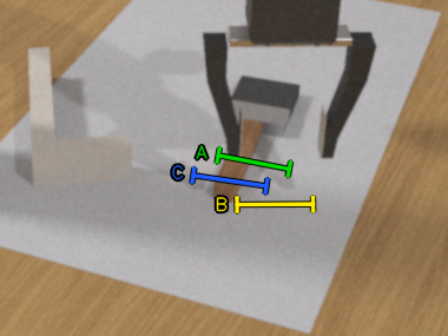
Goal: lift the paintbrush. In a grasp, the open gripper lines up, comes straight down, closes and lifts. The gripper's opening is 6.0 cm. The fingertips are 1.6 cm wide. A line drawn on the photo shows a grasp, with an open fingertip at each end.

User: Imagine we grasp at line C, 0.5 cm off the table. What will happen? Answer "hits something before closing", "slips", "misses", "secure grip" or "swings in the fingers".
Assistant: secure grip
